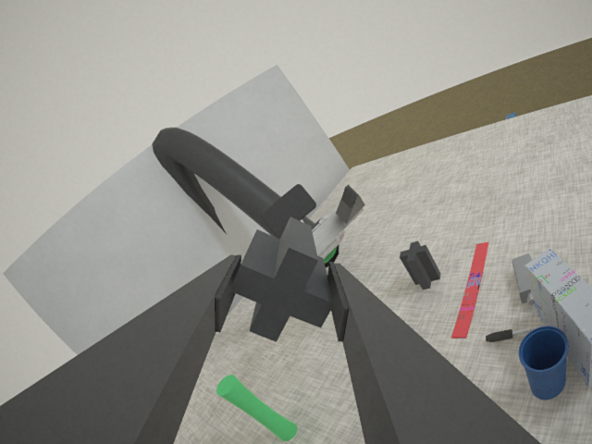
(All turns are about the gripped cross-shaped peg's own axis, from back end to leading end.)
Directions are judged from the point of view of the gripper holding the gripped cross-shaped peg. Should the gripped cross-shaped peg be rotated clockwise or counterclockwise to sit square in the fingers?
counterclockwise
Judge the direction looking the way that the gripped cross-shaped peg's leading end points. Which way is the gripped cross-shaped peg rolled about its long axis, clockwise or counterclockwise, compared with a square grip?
clockwise
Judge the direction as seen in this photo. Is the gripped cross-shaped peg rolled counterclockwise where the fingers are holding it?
no
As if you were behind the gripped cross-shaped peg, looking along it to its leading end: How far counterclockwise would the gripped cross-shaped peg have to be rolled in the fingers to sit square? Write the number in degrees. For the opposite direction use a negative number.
+19.8
